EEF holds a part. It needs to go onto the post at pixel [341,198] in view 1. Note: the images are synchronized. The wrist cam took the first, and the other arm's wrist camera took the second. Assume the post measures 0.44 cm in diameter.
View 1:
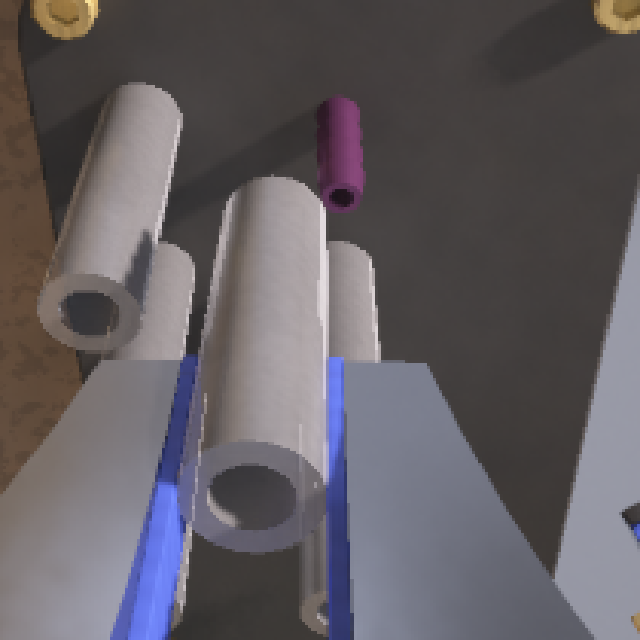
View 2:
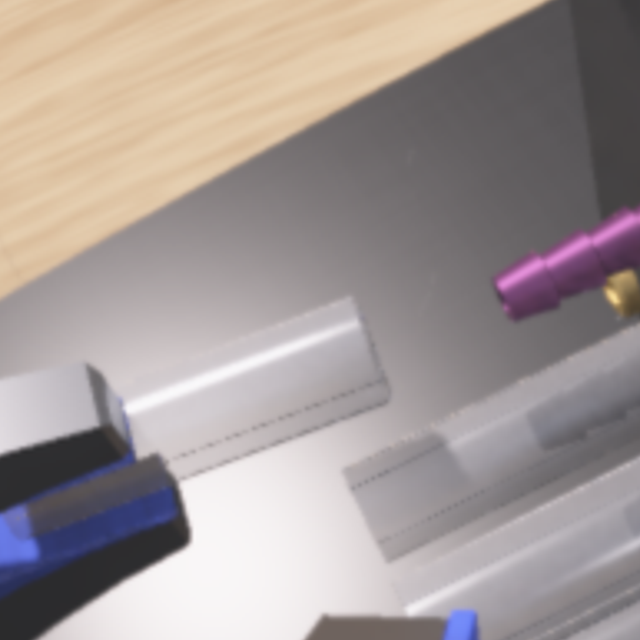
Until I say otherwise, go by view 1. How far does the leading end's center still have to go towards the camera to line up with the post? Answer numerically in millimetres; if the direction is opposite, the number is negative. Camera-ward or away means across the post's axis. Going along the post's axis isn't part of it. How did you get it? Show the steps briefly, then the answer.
View 1: leading end at (275, 219), post at (341, 198)
View 2: leading end at (374, 348), post at (502, 300)
Let g be the gap along the axis, d the offset away from view 1's camera, and s the offset to the right in view 1
s ≈ -5.5 mm
In view 1 it looks 1.4 mm out along the axis: 0.58 g + 0.81 d + 0.04 s = 1.4
In view 2 it looks 9.8 mm out along the axis: 0.99 g - 0.07 d - 0.11 s = 9.8
Solving: g = 9.0 mm, d = -4.4 mm
Answer: -4.4

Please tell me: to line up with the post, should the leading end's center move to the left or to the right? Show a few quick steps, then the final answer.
Leading end at (275, 219), post at (341, 198)
Gap along the axis ≈ 9.0 mm
Pushed straight on, it lands at (277, 156)
Its miss has a component of 63.3 px to the left
Scale that way ≈ 11.56 px/mm
Offset = 63.3 / 11.56 = 5.5 mm
Answer: Right

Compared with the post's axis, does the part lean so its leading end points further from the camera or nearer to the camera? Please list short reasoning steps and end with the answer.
Leading end at (275, 219)
20 mm back along its center line: (261, 386)
If it were straight, that would be at (266, 413)
The difference has a component of 25.9 px nearer to the camera
At about 11.44 px/mm, that's 25.9 / 11.44 = 2.3 mm
Its rear end leans asin(2.3 / 20) = 7° that way, so its leading end points further from the camera
Answer: Further
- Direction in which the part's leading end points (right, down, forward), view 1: [0.04, -0.47, 0.88]
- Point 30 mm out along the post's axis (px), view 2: (105, 492)
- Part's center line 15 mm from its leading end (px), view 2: (180, 421)
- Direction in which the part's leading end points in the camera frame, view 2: [0.93, -0.35, 0.15]
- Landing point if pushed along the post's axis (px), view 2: (486, 294)

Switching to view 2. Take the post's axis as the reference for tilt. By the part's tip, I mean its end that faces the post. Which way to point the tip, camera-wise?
Away from the camera.

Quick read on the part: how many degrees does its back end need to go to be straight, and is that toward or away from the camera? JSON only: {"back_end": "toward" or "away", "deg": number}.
{"back_end": "toward", "deg": 4}

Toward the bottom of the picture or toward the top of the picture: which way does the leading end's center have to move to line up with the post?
Down

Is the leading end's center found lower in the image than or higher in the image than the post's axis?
Higher
